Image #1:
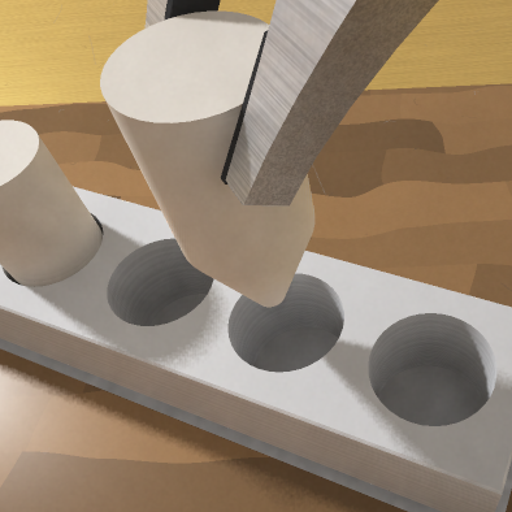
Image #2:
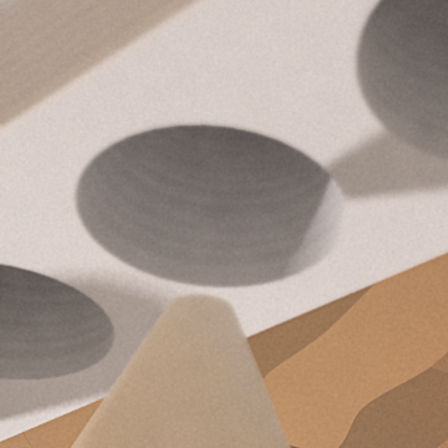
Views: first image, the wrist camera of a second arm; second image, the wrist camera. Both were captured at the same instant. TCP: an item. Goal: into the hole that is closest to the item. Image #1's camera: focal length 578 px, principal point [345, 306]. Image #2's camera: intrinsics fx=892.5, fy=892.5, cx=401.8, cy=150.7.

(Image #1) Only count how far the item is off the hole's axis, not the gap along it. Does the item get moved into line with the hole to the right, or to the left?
right
